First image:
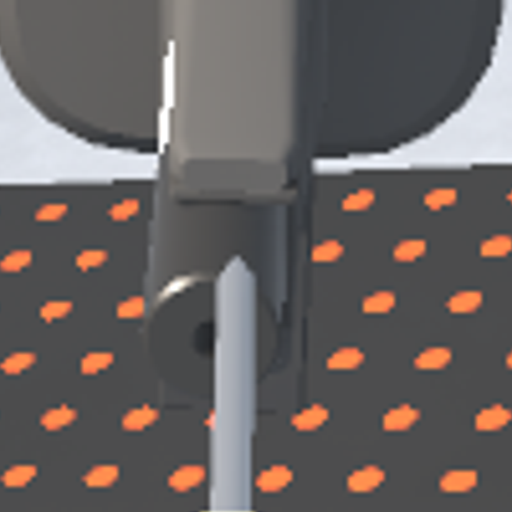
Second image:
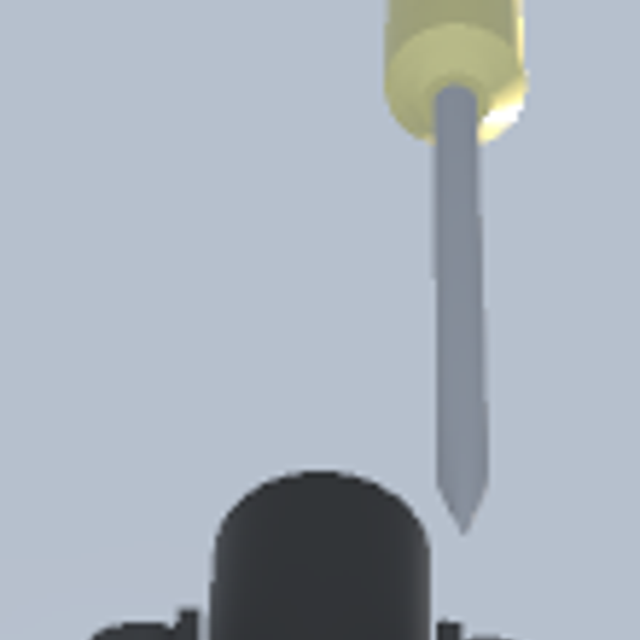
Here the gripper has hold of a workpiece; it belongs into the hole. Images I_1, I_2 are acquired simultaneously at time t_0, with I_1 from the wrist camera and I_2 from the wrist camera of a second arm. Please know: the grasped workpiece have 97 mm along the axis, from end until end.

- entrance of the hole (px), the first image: [211, 339]
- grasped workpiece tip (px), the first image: [236, 258]
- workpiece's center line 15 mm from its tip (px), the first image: [234, 369]
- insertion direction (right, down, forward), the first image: [0.05, -0.58, 0.82]
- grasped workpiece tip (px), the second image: [464, 530]
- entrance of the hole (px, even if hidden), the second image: [322, 554]
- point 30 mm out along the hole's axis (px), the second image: [339, 190]
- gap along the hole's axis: 0.2 mm
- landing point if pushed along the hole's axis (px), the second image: [464, 532]
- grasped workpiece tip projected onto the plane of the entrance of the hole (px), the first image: [236, 257]
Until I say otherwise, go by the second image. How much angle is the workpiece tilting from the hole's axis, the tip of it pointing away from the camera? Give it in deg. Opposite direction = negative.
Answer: 0
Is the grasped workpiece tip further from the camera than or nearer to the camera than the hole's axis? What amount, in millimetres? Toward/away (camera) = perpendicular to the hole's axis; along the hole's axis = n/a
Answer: 1.3 mm nearer
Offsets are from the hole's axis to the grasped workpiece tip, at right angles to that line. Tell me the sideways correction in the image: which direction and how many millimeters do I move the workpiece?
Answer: Left, 6.0 mm
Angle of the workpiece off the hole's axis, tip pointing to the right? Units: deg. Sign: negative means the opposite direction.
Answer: 0
